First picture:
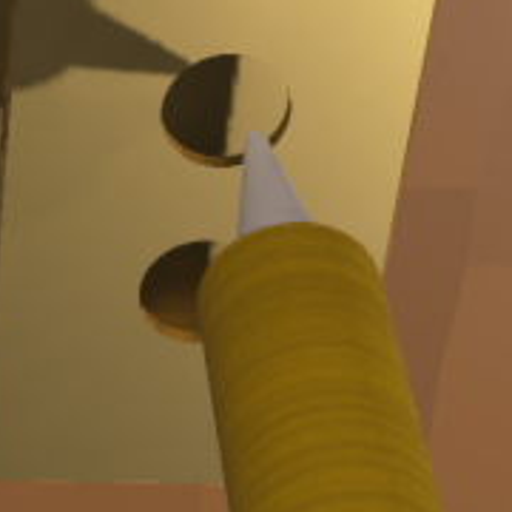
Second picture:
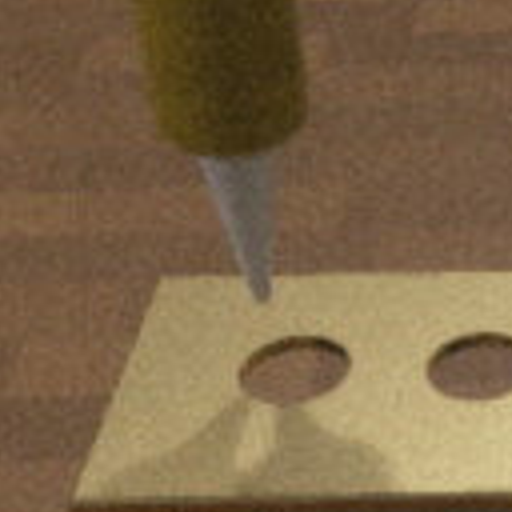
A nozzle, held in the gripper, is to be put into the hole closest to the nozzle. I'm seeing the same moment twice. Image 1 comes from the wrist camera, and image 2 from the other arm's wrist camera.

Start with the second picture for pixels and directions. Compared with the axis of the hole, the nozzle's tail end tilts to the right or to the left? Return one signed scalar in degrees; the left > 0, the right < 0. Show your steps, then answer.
Tip at (262, 299)
20 mm back along its center line: (230, 93)
If it were straight, that would be at (218, 91)
The difference has a component of 10.6 px to the right
At about 13.48 px/mm, that's 10.6 / 13.48 = 0.8 mm
Its tail end leans asin(0.8 / 20) = 2° that way, so its tip points to the left
Final answer: -2
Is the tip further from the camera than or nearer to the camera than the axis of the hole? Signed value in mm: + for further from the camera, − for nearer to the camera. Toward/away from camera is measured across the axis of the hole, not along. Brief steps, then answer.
The second picture: tip at (262, 299), hole at (295, 369)
The first picture: tip at (255, 138), hole at (226, 111)
Let g be the gap along the axis, d the offset away from the second picture's camera, and s the offset to the right in the second picture
s ≈ -1.5 mm
In the second picture it looks 6.3 mm out along the axis: 0.79 g + 0.61 d = 6.3
In the first picture it looks 1.5 mm across the axis (right is positive): 1.0 d - 0.04 s = 1.5
Solving: g = 6.9 mm, d = 1.4 mm
Final answer: 1.4
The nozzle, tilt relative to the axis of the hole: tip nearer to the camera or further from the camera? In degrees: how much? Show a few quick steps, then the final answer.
If it were straight, the nozzle would be seen about 55° from end-on
It's seen about 53° from end-on
Its tail end leans 55 - 53 = 2° nearer to the camera, so its tip points further from the camera
Final answer: 2° further
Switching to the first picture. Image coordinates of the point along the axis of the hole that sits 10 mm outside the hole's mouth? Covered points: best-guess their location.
(244, 185)
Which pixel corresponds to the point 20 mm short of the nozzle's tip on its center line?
(293, 315)
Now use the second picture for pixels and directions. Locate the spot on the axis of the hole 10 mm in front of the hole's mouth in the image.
(276, 275)
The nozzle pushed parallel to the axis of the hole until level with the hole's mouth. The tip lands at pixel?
(275, 362)
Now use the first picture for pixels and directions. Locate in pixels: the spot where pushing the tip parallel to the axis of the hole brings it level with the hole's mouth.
(242, 89)
